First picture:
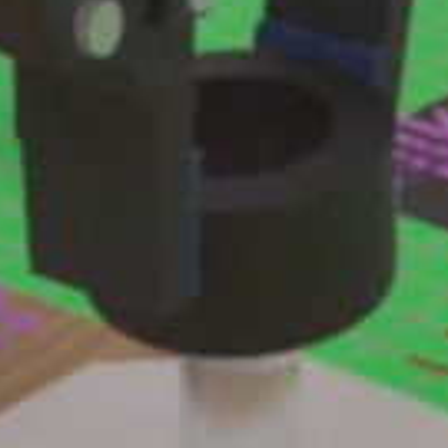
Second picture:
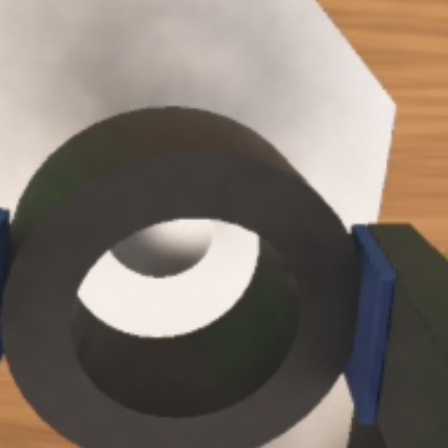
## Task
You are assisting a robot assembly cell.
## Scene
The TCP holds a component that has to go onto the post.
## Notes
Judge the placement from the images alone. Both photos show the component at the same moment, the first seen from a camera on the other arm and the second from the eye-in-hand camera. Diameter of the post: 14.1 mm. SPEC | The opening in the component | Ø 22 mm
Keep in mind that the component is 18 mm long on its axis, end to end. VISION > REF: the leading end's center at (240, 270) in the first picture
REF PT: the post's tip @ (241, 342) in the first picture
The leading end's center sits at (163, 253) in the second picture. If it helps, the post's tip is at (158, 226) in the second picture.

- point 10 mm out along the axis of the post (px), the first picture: (245, 262)
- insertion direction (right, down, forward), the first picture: [-0.10, 0.80, 0.60]
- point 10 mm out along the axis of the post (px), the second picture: (154, 254)
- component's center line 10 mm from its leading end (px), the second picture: (176, 290)
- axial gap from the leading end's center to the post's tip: 9 mm
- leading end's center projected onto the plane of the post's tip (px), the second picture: (166, 227)
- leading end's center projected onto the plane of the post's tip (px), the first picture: (236, 345)
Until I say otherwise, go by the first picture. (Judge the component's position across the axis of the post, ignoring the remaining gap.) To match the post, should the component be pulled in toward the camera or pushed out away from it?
Pushed out
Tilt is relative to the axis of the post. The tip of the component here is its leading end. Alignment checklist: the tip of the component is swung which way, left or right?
right
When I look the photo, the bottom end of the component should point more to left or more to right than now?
left
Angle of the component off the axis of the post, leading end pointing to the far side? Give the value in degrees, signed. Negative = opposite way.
7
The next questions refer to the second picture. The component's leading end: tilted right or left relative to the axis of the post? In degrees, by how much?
10 degrees left
